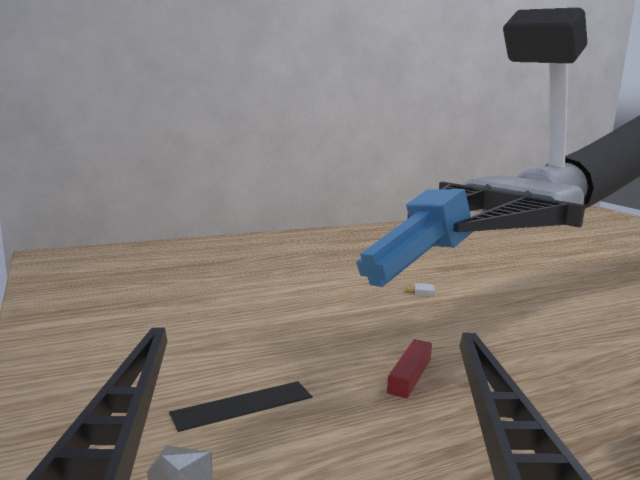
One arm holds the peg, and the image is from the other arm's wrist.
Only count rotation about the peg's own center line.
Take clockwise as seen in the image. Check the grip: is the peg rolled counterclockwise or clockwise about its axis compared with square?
Counterclockwise

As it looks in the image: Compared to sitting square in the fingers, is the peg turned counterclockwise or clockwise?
Counterclockwise

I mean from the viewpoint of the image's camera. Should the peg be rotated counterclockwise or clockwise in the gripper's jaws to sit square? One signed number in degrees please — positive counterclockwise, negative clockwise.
-10
